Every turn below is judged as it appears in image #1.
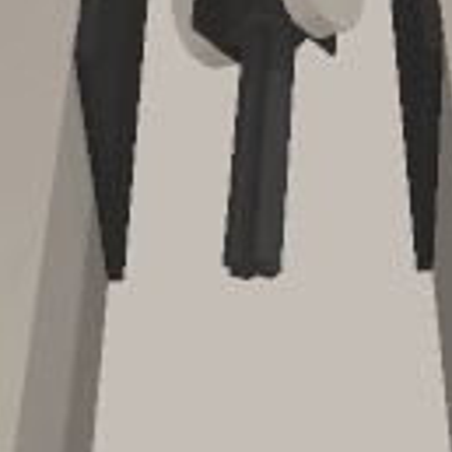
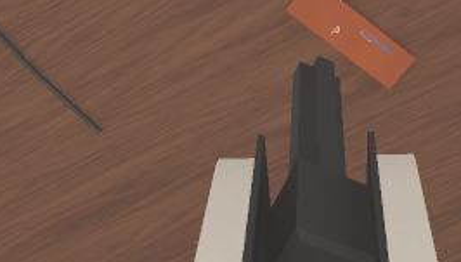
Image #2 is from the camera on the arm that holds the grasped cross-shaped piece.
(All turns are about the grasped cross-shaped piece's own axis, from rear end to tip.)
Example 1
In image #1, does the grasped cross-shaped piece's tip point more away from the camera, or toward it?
toward
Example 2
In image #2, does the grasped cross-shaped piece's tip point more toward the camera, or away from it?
away
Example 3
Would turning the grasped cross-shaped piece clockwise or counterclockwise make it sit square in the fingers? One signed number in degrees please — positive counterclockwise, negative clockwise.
-27.0
